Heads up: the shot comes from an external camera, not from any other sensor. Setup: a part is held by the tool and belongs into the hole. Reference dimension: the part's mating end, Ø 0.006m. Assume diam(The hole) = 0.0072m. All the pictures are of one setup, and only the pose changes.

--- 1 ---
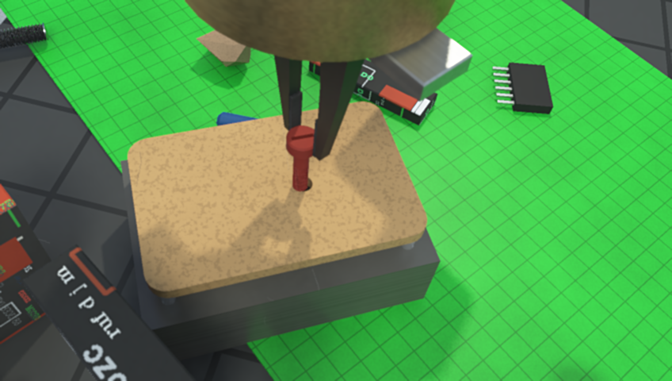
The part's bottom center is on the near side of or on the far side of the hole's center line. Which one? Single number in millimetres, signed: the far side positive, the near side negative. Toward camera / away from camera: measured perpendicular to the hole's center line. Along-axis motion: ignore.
-1.0
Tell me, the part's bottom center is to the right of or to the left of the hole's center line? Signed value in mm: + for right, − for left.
-1.3

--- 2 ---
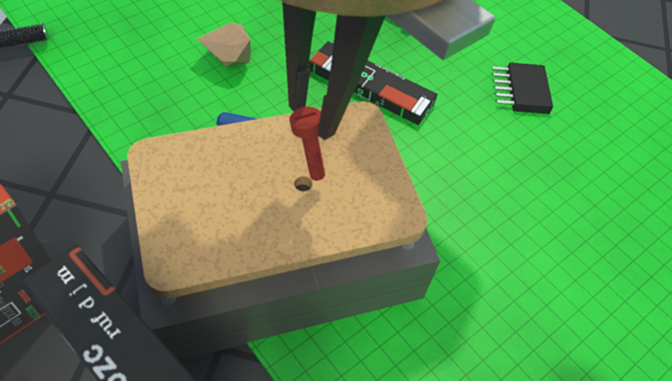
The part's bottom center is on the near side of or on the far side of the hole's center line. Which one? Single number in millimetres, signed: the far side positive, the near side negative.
-0.7
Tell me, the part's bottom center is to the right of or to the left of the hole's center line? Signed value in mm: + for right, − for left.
5.2

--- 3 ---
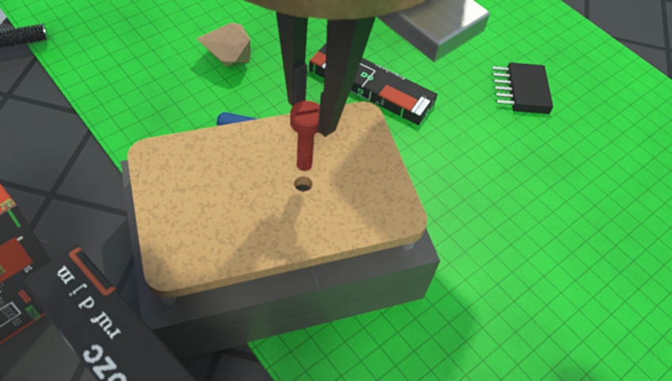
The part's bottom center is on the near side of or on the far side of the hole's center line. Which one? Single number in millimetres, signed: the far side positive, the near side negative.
0.0
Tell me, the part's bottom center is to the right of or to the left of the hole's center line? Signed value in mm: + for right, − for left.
0.0

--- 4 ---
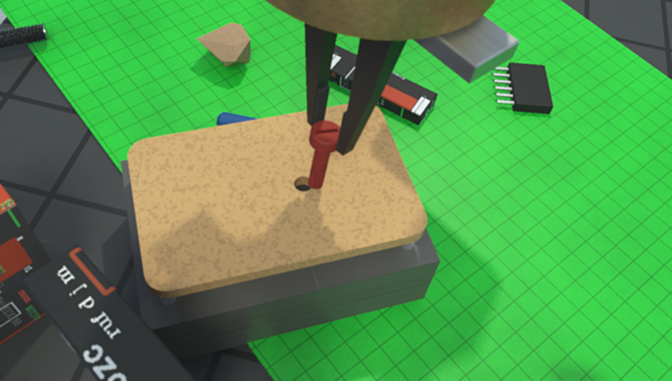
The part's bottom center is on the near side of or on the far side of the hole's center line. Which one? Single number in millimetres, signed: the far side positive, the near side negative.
-0.7
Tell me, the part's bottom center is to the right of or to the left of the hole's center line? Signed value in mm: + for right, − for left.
4.6

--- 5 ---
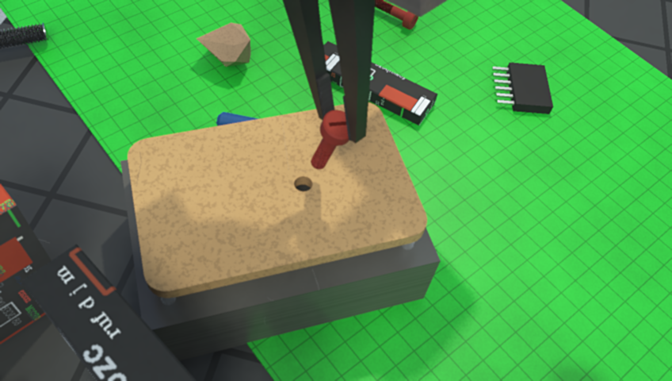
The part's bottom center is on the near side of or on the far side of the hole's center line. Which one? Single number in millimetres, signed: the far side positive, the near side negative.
4.1
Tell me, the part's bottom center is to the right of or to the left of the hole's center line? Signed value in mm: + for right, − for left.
5.0

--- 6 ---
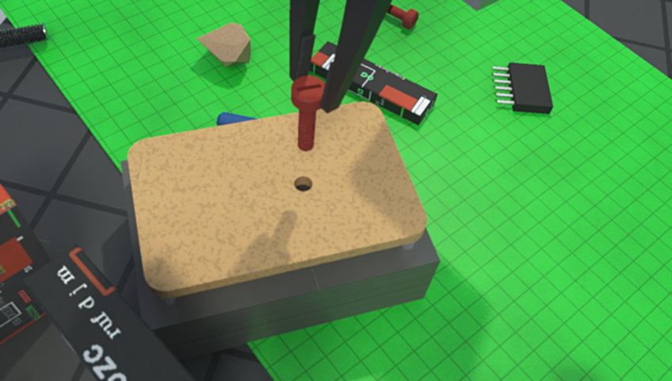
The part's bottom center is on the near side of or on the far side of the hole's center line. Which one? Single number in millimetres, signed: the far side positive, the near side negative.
0.2
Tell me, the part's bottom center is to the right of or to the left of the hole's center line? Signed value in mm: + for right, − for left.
0.1

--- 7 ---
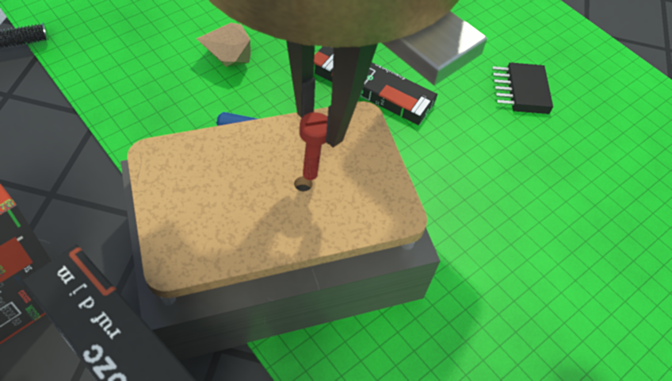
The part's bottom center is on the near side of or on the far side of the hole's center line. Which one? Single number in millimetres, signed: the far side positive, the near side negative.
2.2
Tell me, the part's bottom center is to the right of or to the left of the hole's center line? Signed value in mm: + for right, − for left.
2.3

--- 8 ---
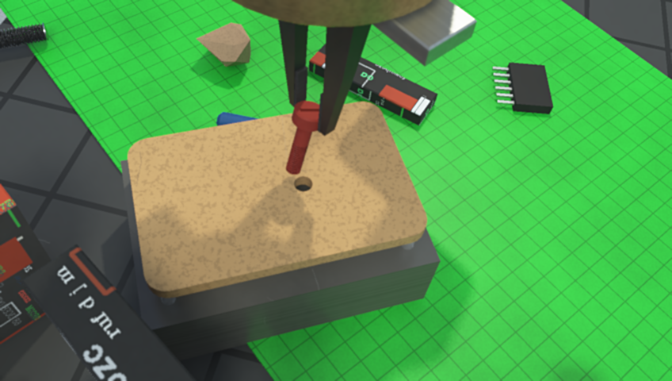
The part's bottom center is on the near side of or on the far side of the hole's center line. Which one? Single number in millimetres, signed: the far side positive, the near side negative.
3.0
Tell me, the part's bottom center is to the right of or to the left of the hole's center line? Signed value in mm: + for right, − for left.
-4.1
